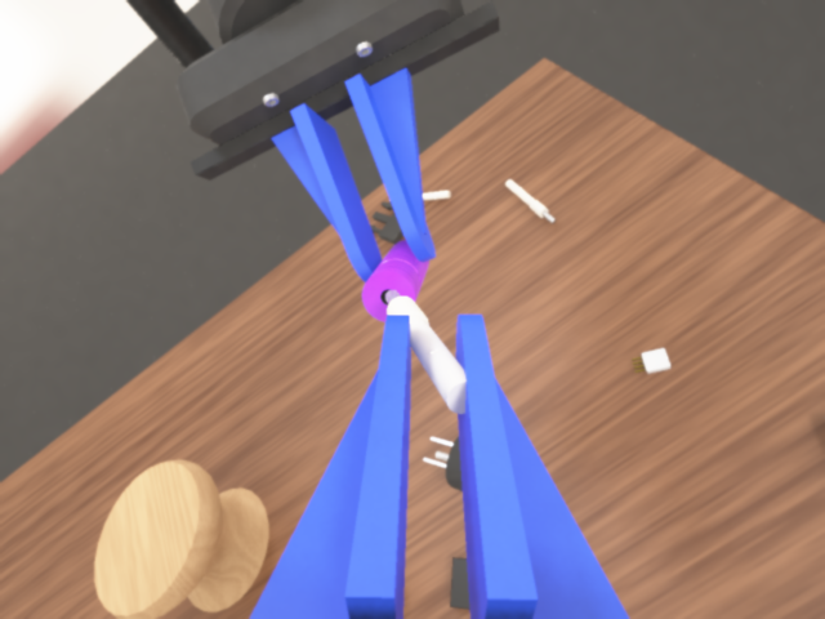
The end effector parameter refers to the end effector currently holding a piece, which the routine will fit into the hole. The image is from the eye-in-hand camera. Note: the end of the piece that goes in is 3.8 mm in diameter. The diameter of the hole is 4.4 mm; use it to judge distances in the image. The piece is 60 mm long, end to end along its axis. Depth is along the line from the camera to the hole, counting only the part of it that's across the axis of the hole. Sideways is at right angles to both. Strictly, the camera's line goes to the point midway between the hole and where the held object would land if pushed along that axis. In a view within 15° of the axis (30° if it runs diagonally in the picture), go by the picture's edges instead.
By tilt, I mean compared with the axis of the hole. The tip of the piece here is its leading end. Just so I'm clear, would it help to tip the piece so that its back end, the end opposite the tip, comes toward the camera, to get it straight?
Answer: No
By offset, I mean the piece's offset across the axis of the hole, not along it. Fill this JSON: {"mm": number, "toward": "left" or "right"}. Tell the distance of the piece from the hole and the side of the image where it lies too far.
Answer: {"mm": 0.7, "toward": "right"}
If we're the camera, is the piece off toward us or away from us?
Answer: toward us
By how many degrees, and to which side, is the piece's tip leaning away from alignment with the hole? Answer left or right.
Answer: 17.7 degrees, left
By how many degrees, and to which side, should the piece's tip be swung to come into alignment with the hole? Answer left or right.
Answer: 17.7 degrees, right
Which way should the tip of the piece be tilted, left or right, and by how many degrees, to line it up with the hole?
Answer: Right, 17.7 degrees
